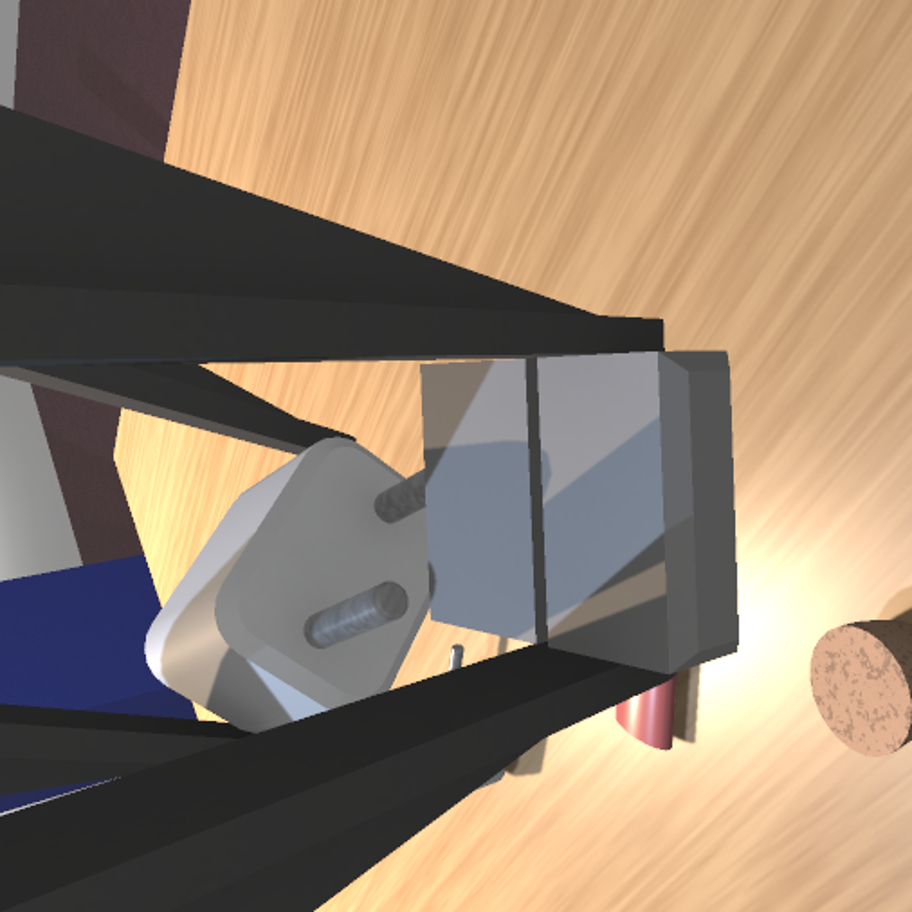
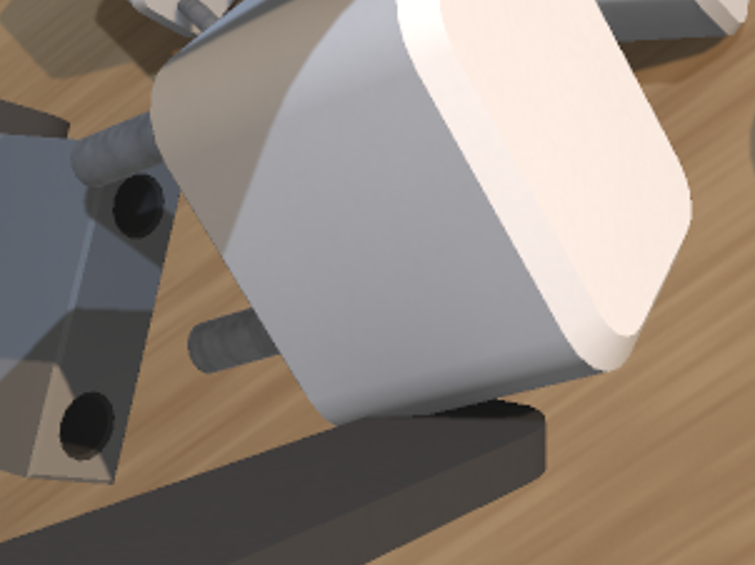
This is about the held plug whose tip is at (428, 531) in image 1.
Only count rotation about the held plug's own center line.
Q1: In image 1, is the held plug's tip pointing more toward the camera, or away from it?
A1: Toward
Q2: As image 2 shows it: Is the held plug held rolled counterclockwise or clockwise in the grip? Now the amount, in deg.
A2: Counterclockwise, 23°
